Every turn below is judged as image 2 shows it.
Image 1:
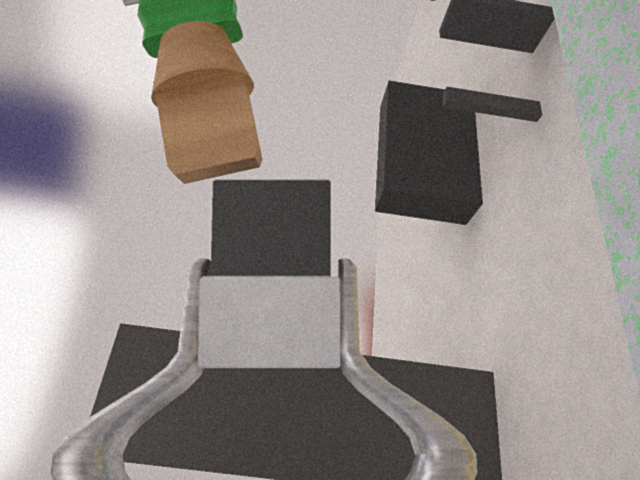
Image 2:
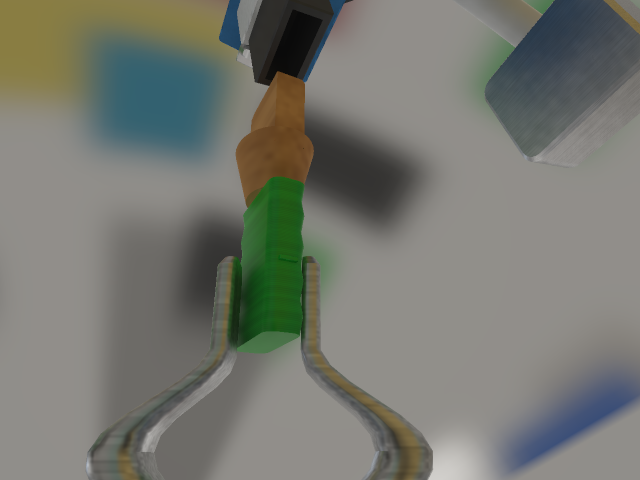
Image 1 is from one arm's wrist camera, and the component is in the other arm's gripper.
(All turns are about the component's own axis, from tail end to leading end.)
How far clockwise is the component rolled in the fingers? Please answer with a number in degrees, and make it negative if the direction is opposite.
+26

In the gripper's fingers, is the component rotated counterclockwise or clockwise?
clockwise
